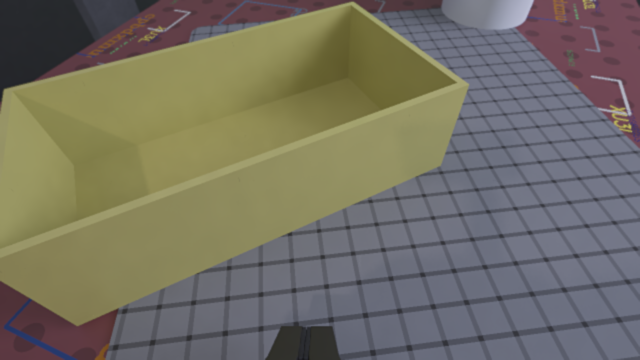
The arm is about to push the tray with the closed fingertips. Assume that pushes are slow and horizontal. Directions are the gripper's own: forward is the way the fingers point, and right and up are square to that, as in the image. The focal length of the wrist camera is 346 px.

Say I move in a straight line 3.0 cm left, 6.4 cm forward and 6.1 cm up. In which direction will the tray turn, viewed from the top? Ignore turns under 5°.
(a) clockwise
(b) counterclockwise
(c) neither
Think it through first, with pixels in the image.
The push goes from (307, 342) to (258, 171).
In the image, it goes mostly up.
The center of mass is at (245, 141).
The push's line passes through the center of mass.
Pushing up, through the center of mass, slides it with almost no turn.
Answer: c

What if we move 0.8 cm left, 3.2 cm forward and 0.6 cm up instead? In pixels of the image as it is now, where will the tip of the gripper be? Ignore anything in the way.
(294, 290)

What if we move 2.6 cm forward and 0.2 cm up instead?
(310, 305)
